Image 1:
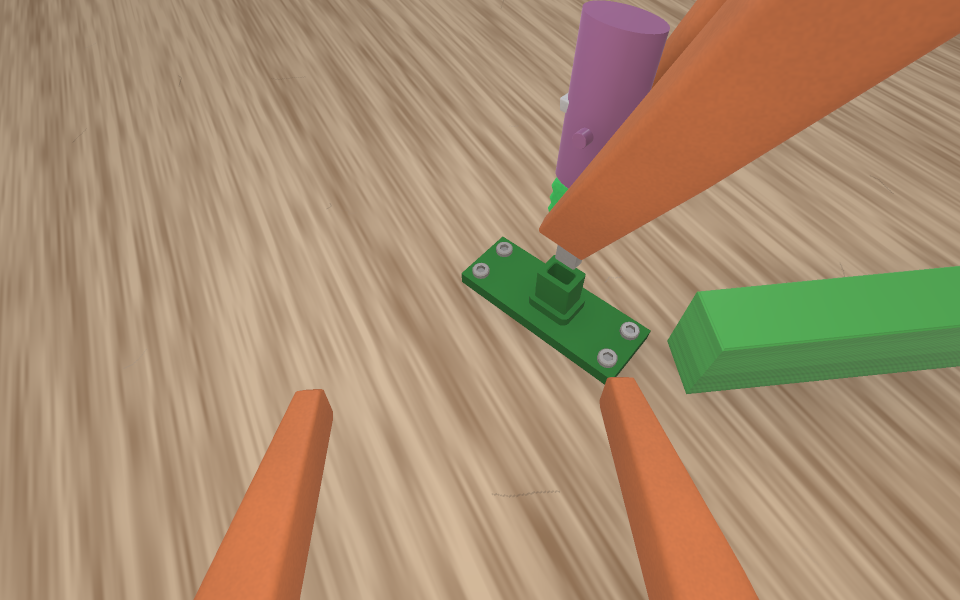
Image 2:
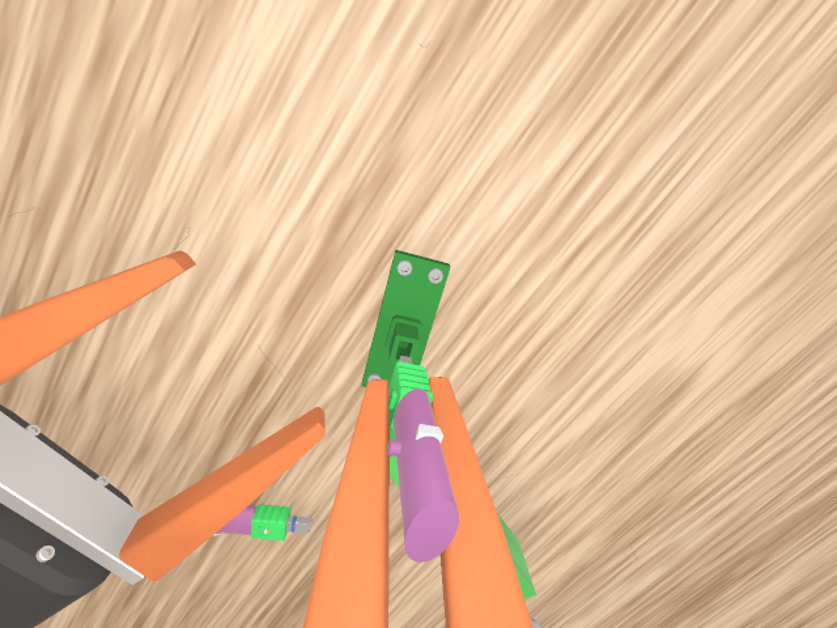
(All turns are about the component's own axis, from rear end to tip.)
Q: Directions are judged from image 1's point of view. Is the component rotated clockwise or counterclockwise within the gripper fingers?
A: Clockwise
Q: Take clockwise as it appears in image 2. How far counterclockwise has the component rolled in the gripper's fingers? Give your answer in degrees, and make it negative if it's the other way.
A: -18
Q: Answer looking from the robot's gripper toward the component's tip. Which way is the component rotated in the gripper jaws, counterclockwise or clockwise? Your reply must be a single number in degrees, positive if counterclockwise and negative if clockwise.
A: -18
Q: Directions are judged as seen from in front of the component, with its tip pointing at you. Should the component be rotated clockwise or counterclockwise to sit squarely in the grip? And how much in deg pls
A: Clockwise, 18°
